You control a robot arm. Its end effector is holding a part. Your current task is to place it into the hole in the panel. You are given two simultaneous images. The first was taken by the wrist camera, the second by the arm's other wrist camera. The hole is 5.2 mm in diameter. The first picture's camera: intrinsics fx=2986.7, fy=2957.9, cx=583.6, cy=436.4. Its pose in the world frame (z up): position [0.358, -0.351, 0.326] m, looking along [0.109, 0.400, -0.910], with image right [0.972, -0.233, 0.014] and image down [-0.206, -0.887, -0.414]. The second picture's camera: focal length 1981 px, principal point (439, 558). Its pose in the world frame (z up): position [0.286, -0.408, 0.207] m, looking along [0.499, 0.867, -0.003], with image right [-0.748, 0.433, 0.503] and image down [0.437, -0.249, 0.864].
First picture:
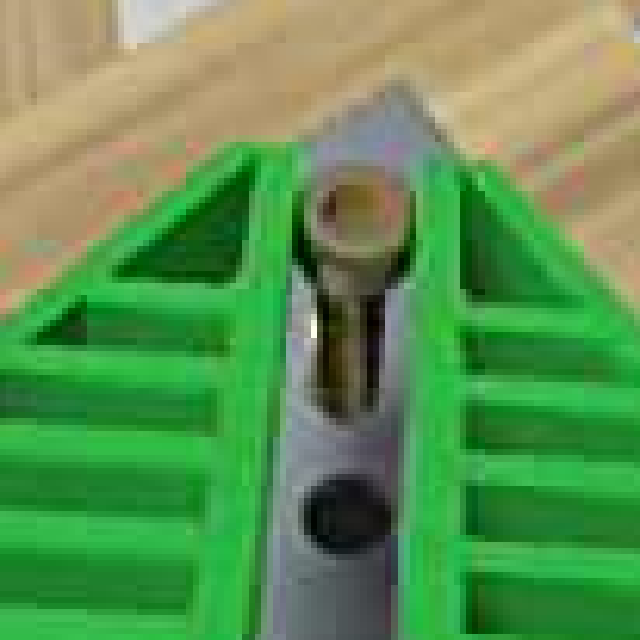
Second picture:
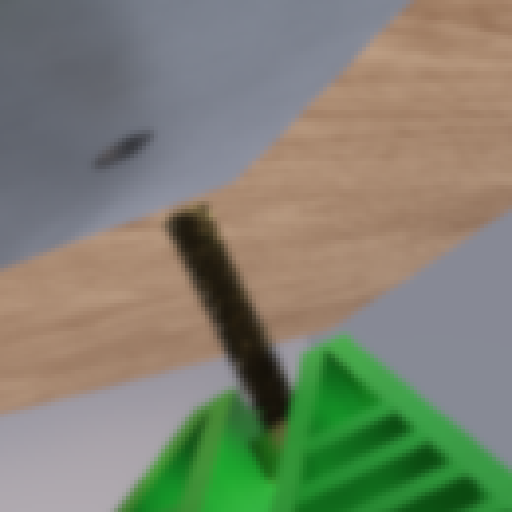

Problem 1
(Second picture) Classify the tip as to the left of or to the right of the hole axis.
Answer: right
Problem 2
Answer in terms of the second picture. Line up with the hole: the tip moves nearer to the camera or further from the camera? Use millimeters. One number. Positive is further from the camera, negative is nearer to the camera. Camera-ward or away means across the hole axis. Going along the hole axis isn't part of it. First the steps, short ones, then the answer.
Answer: The second picture: tip at (184, 212), hole at (122, 150)
The first picture: tip at (343, 393), hole at (346, 514)
Let g be the gap along the axis, d the offset away from the second picture's camera, and s the offset to the right in the second picture
s ≈ 1.7 mm
In the second picture it looks 6.2 mm out along the axis: 0.97 g + 0.25 d = 6.2
In the first picture it looks 6.8 mm out along the axis: 0.39 g + 0.81 d + 0.43 s = 6.8
Solving: g = 5.1 mm, d = 5.0 mm
Answer: -5.0
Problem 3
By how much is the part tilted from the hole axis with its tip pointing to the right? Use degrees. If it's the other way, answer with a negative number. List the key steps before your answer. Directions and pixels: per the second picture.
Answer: Tip at (184, 212)
10 mm back along its center line: (240, 331)
If it were straight, that would be at (250, 326)
The difference has a component of 11.3 px to the left
At about 13.16 px/mm, that's 11.3 / 13.16 = 0.9 mm
Its back end leans asin(0.9 / 10) = 5° that way, so its tip points to the right
Answer: 5
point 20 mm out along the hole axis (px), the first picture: (323, 362)
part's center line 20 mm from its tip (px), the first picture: (355, 226)
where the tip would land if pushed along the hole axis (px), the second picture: (150, 154)
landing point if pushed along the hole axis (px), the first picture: (348, 431)
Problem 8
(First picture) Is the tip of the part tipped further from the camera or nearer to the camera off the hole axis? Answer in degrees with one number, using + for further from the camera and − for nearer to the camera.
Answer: 1
